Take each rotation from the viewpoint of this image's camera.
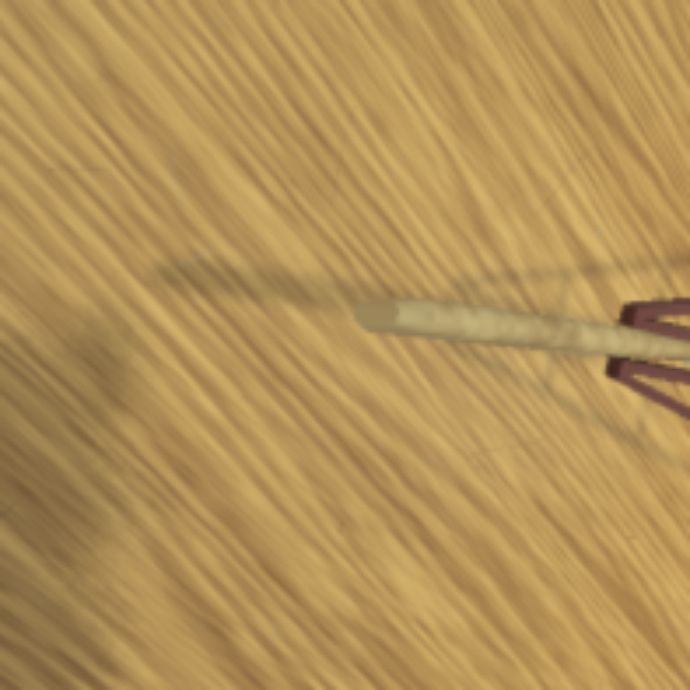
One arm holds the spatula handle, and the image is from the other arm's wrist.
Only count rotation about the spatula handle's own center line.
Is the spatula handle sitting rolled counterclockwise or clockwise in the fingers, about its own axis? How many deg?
Counterclockwise, 15°
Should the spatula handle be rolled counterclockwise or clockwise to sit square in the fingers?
Clockwise
